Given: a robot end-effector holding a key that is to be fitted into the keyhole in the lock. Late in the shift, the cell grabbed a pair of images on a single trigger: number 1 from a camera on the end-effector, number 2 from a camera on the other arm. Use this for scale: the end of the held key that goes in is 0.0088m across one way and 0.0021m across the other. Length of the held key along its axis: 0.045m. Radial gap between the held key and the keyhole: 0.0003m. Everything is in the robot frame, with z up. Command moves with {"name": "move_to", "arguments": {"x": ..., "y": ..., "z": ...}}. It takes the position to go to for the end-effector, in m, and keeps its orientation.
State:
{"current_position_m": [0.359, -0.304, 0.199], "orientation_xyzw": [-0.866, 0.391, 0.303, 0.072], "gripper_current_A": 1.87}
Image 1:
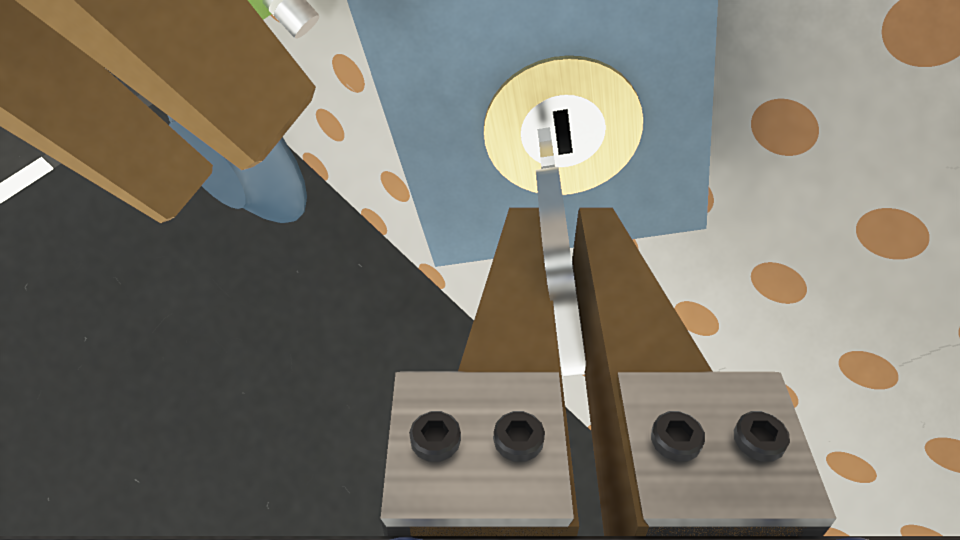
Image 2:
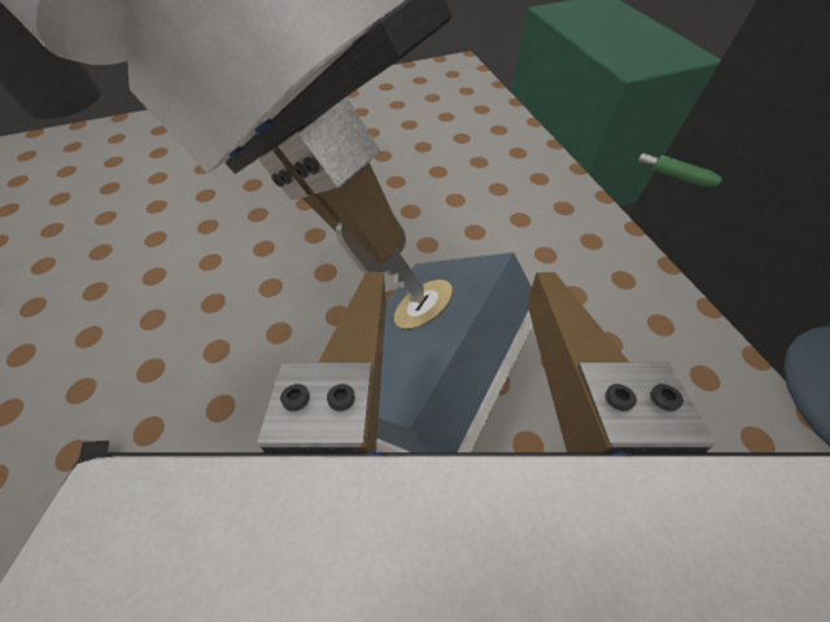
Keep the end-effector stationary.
{"name": "move_to", "arguments": {"x": 0.359, "y": -0.304, "z": 0.199}}
